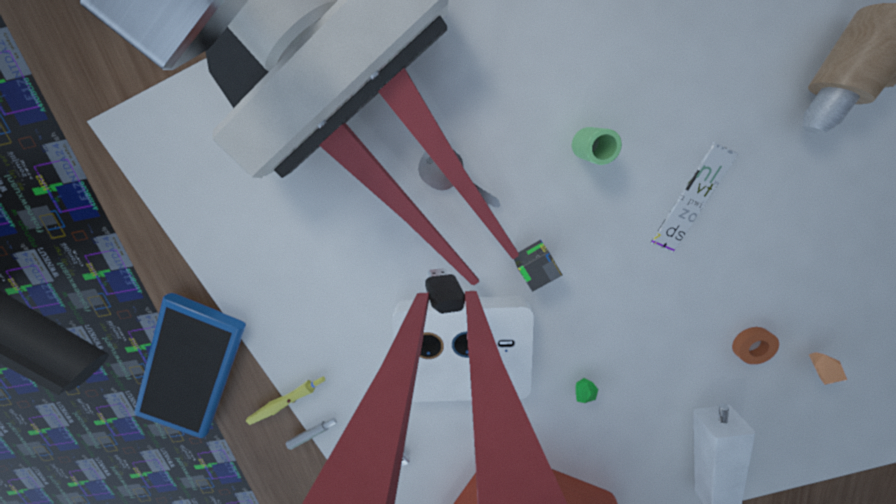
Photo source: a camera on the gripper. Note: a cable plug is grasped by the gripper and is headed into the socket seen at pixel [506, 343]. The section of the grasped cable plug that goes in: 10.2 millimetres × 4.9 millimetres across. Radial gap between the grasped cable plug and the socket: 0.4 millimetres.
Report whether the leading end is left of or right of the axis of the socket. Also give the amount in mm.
35.4 mm left
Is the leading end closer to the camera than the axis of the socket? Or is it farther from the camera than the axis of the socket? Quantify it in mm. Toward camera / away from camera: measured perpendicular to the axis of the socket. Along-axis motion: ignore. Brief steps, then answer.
Leading end at [436, 273], socket at [506, 343]
Gap along the axis ≈ 37.5 mm
Pushed straight in, it lands at [439, 248]
Its miss has a component of 101.3 px closer to the camera
Scale that way ≈ 1.41 px/mm
Offset = 101.3 / 1.41 = 71.8 mm
Final answer: 71.8 mm closer
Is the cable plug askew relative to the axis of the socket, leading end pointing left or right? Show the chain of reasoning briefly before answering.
Leading end at [436, 273]
30 mm back along its center line: [448, 299]
If it were straight, that would be at [433, 300]
The difference has a component of 14.0 px right
At about 2.29 px/mm, that's 14.0 / 2.29 = 6.1 mm
Its back end leans asin(6.1 / 30) = 12° that way, so its leading end points left
Final answer: left
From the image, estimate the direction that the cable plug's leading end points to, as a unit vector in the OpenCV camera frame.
[-0.19, -0.34, 0.92]
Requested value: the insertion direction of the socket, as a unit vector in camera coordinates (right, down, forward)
[0.02, -0.35, 0.94]
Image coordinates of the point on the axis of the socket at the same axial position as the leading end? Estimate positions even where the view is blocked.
[514, 381]
